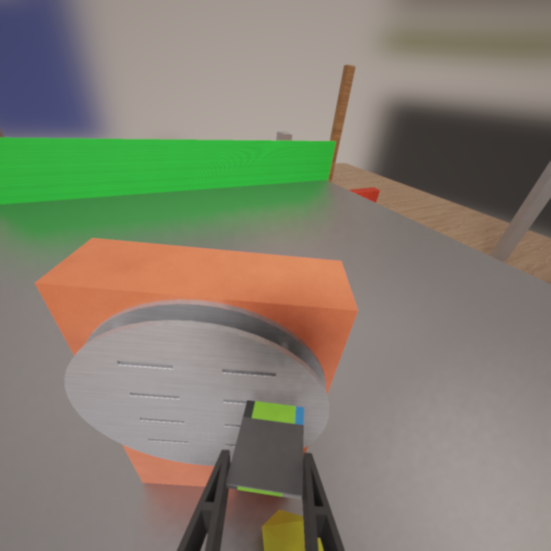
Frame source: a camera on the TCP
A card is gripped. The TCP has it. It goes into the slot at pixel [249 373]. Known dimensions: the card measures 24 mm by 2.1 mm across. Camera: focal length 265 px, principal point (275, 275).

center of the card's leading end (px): (275, 405)
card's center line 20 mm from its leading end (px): (268, 453)
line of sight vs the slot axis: 56°
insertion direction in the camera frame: [0.02, -0.58, 0.82]
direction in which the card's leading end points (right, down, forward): [0.11, -0.40, 0.91]
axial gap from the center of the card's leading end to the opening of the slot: 13.8 mm
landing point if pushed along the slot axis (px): (276, 375)
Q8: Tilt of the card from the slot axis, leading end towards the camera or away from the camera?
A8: away
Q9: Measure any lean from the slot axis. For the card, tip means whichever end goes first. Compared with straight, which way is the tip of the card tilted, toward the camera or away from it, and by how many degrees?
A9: Away from the camera, 11°
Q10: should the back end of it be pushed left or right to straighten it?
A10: right
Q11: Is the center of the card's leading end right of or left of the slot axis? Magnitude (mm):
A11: 12.4 mm right
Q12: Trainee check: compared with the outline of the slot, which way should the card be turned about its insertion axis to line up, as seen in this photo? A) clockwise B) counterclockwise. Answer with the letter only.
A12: A
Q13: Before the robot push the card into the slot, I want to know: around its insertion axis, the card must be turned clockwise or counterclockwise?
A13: Clockwise
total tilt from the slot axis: 13°
